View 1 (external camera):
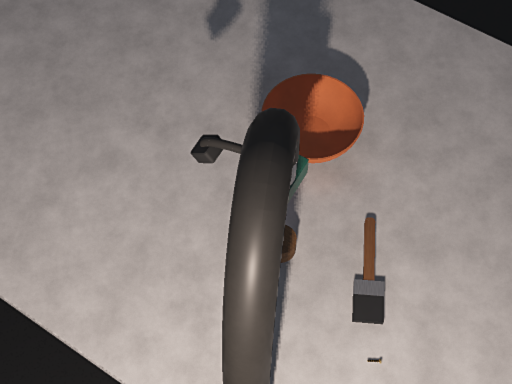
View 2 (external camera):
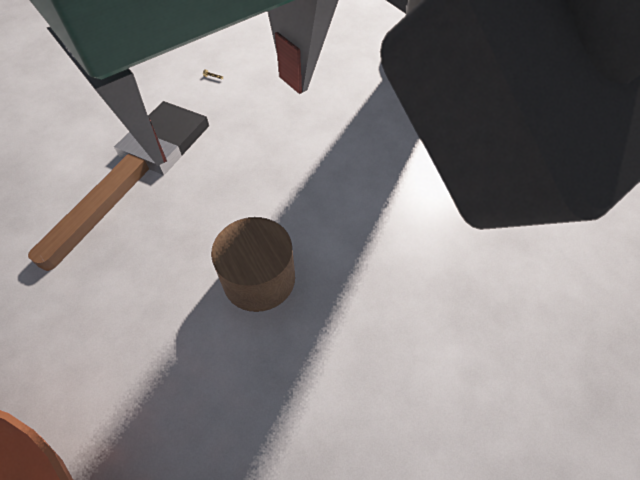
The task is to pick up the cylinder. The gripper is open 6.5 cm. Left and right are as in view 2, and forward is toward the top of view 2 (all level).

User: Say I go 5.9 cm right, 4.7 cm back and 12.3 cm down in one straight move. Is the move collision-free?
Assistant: Yes.
